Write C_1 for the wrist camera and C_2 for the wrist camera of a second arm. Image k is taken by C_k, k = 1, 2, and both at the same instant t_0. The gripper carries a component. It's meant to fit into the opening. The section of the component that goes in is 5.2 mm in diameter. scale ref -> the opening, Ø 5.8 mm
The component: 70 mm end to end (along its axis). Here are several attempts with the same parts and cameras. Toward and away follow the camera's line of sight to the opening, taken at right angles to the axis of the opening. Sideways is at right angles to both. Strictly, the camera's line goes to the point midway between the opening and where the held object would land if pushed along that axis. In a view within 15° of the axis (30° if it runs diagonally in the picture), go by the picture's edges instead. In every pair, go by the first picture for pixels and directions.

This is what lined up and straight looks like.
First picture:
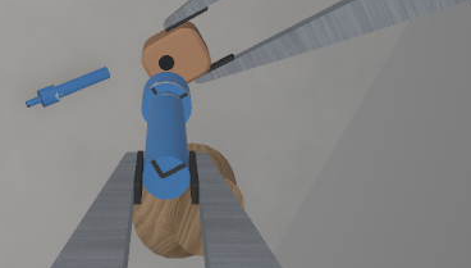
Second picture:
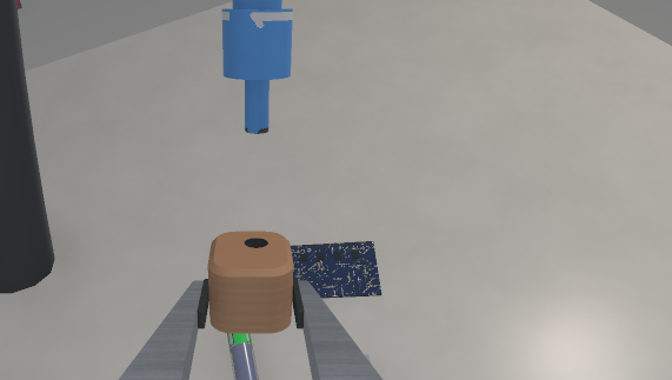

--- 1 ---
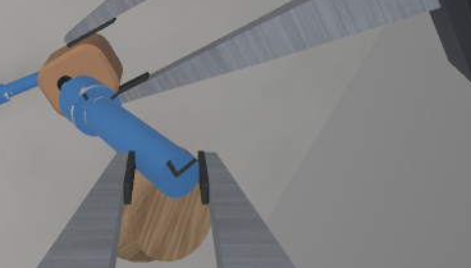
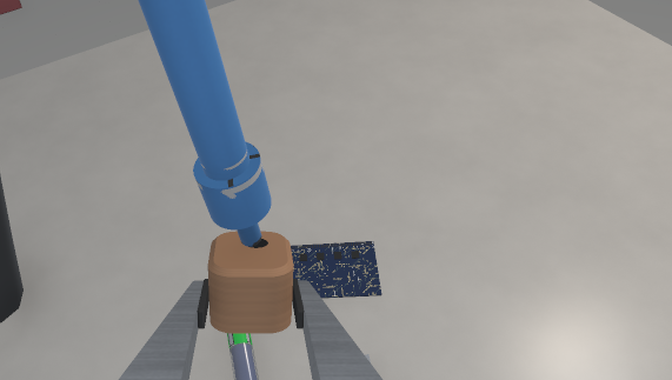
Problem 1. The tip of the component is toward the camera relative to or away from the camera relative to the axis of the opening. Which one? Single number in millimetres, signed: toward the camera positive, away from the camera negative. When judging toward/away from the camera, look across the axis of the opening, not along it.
0
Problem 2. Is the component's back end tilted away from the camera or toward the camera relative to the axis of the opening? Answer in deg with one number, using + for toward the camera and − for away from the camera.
16
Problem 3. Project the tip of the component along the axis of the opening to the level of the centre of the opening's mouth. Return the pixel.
[69, 87]
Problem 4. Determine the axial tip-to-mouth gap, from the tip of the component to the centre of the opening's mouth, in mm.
1

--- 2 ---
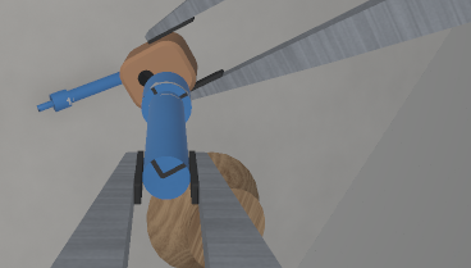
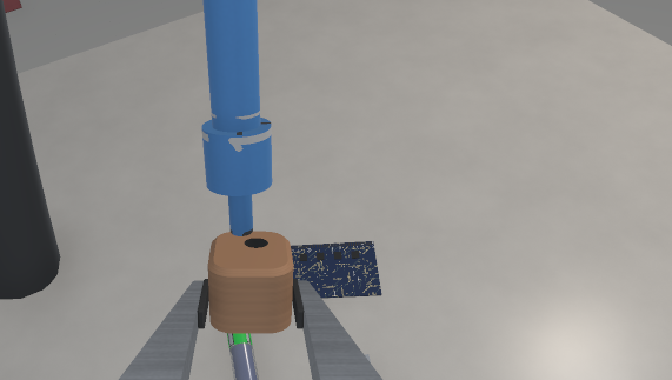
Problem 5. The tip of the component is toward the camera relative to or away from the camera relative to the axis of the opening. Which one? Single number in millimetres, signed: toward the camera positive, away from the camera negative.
2
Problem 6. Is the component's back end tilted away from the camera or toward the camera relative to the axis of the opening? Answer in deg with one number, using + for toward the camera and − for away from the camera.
2
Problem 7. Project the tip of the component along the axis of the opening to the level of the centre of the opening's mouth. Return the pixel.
[167, 78]
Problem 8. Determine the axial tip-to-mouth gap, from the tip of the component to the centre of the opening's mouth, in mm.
6

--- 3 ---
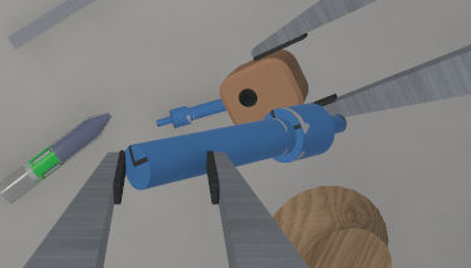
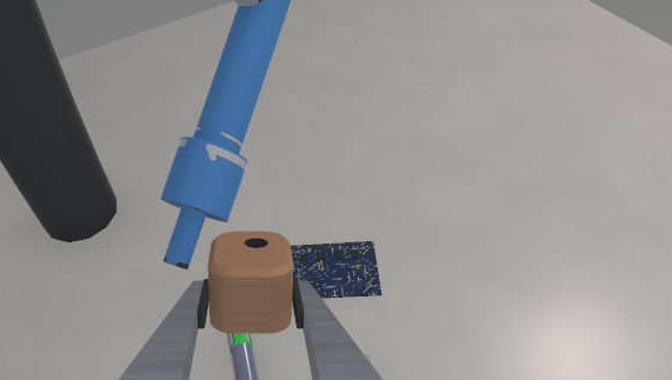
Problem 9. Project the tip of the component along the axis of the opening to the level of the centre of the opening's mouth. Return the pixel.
[340, 118]
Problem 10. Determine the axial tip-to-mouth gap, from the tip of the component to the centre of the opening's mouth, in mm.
5
